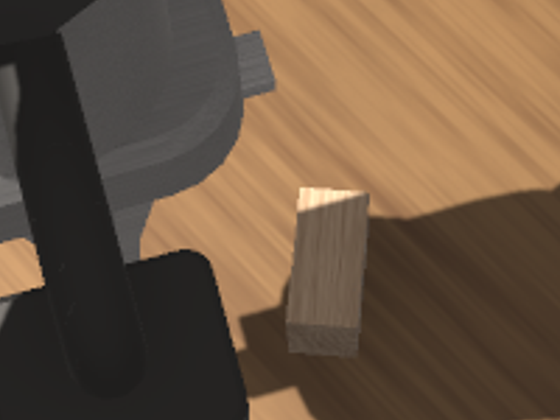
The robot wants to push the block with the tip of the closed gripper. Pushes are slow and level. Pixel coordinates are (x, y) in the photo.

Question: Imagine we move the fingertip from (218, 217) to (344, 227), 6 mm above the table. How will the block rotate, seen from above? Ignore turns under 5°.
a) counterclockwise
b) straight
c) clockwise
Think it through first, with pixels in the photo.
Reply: In the photo, it goes mostly right.
The center of mass is at (328, 272). Projected to the push's height, it's at (328, 282).
The push's line passes above the center of mass.
Pushing right, above the center of mass, turns it clockwise.
Answer: c
